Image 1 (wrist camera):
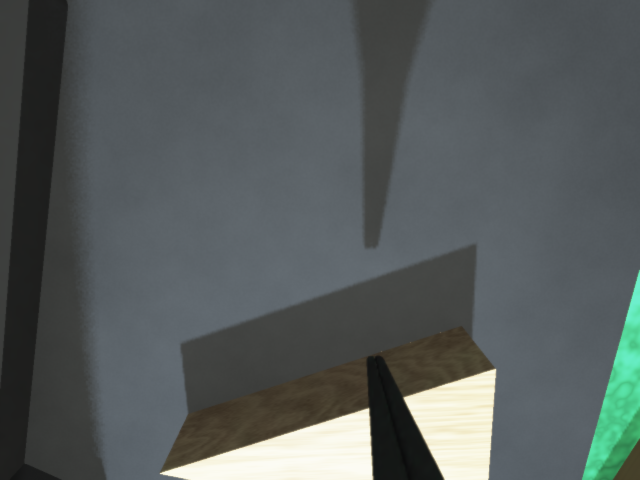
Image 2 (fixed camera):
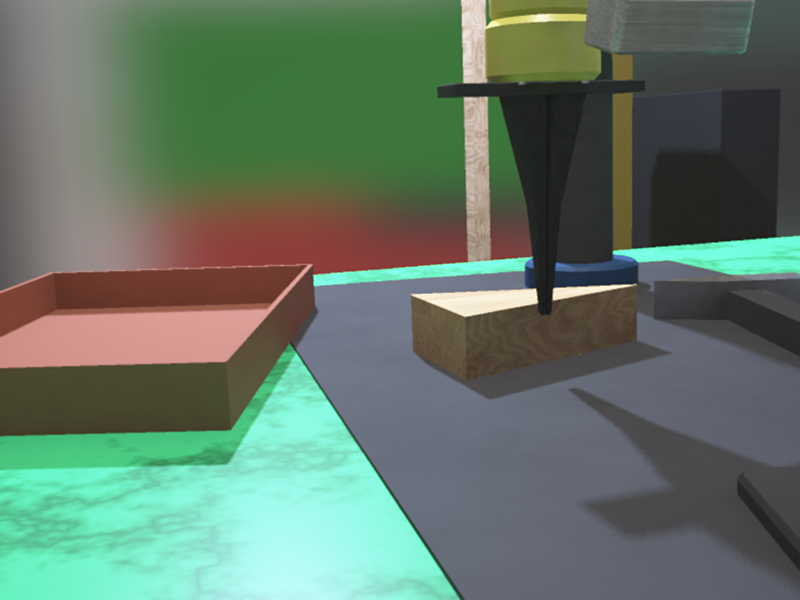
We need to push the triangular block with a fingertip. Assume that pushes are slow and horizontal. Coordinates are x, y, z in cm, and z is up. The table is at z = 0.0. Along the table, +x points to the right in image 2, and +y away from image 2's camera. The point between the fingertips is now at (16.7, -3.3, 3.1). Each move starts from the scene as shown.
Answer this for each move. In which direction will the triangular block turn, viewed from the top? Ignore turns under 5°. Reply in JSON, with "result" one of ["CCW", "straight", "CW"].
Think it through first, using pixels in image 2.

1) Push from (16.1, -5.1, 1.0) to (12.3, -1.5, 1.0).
Center of mass: (507, 327)
Path: (538, 363) to (458, 350)
Looking along the push, its line passes 3.6 cm left of the center of mass.
Pushing on the left turns it clockwise.
Answer: {"result": "CW"}

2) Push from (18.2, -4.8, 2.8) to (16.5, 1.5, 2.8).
Center of mass: (507, 327)
Path: (579, 324) to (528, 303)
Looking along the push, its line passes 1.5 cm right of the center of mass.
Pushing on the right turns it counterclockwise.
Answer: {"result": "CCW"}

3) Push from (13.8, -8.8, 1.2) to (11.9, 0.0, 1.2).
Center of mass: (507, 327)
Path: (500, 379) to (449, 340)
Looking along the push, its line passes 3.3 cm left of the center of mass.
Pushing on the left turns it clockwise.
Answer: {"result": "CW"}

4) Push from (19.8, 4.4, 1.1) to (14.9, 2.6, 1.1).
Center of mass: (507, 327)
Path: (578, 322) to (498, 331)
Looking along the push, its line passes 1.9 cm right of the center of mass.
The fingertip meets that side 73° from head-on, so it slides along it, and the force ends up near the center of mass.
Answer: {"result": "straight"}

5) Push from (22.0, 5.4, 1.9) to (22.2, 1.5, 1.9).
Center of mass: (507, 327)
Path: (612, 304) to (630, 316)
Looking along the push, its line passes 7.1 cm left of the center of mass.
Pushing on the left turns it clockwise.
Answer: {"result": "CW"}
